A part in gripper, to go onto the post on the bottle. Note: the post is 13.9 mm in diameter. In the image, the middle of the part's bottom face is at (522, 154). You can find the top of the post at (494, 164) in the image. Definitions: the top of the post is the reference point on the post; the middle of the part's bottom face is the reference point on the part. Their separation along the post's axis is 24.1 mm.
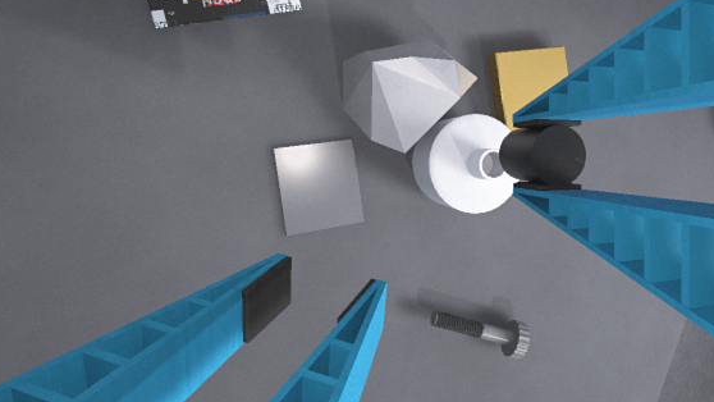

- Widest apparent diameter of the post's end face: 33 px
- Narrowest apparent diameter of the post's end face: 30 px
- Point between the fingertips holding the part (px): (532, 154)
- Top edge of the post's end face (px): (494, 148)
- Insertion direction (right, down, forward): [-0.35, 0.00, 0.94]
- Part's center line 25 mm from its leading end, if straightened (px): (557, 154)
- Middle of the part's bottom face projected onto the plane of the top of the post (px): (497, 154)
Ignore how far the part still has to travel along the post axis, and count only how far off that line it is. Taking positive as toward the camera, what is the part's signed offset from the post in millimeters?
-1.3 mm
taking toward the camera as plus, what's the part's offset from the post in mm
-1.3 mm
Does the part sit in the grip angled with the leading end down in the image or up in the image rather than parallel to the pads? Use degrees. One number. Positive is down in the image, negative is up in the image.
-1.0
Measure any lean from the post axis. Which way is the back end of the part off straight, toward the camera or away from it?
Toward the camera, by 2.2°.
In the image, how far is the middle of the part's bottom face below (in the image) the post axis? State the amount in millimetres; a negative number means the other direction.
-4.5
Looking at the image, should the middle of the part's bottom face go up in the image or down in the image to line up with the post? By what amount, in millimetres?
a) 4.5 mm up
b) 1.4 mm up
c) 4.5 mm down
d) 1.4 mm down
c
